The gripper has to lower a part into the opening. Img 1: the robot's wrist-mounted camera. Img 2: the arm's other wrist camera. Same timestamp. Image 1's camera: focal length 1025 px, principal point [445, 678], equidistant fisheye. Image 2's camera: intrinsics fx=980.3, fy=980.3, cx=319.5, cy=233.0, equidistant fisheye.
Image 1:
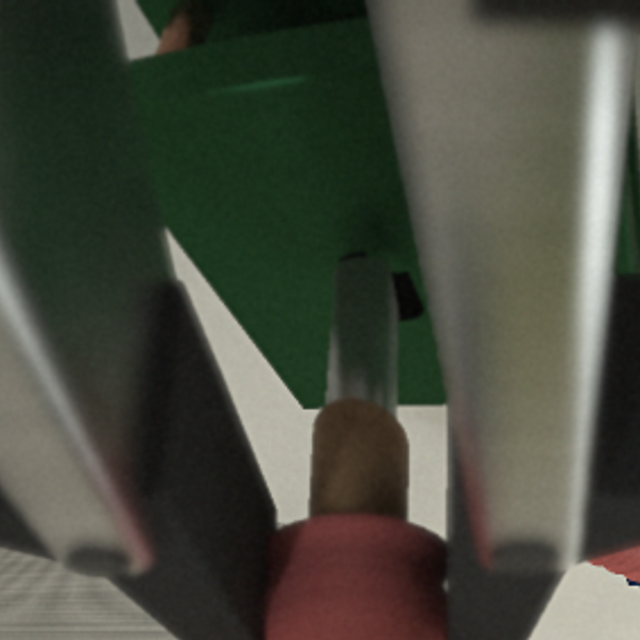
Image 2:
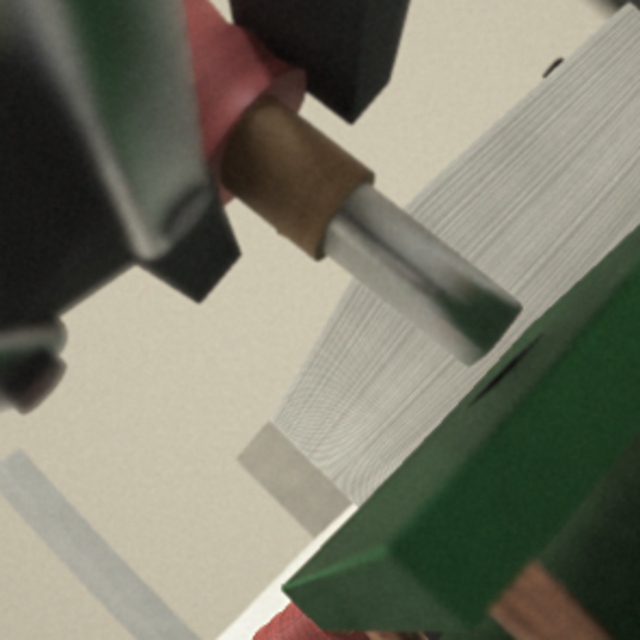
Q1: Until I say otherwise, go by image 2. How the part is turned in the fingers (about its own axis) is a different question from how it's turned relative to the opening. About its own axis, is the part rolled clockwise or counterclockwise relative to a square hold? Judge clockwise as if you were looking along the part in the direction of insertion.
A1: Counterclockwise
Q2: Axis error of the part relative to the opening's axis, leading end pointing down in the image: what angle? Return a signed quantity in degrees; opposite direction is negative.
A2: -5
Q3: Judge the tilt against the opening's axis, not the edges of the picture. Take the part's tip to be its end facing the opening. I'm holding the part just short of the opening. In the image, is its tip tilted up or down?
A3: Up
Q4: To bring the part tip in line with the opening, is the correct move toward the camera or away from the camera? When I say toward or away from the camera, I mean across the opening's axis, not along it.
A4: Away
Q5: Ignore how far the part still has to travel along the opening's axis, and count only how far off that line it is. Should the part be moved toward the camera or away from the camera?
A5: away from the camera
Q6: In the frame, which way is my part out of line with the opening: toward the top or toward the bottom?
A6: top
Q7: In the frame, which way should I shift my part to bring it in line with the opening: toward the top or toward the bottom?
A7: bottom
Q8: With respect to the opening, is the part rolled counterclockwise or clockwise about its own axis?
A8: Clockwise
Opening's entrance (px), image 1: [382, 287]
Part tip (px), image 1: [367, 290]
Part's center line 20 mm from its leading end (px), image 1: [361, 440]
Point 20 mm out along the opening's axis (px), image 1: [361, 432]
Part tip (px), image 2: [495, 338]
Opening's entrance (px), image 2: [504, 372]
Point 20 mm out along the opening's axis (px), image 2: [372, 246]
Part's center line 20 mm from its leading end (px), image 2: [347, 220]
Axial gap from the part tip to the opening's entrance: 3.3 mm
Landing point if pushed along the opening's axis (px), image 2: [518, 360]
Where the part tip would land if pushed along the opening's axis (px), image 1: [371, 267]
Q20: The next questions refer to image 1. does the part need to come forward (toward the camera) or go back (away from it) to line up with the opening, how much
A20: back, 4.1 mm
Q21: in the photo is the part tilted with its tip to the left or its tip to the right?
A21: left
